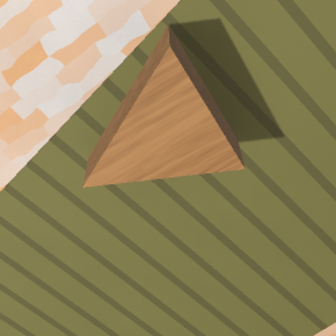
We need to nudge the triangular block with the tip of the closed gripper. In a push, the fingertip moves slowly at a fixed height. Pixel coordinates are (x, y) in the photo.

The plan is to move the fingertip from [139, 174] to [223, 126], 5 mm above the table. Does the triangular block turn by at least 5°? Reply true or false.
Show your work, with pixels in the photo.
In the photo, it goes mostly right.
The center of mass is at [164, 124]. Projected to the push's height, it's at [163, 114].
The push's line passes below the center of mass.
Pushing right, below the center of mass, turns it counterclockwise.
Answer: true
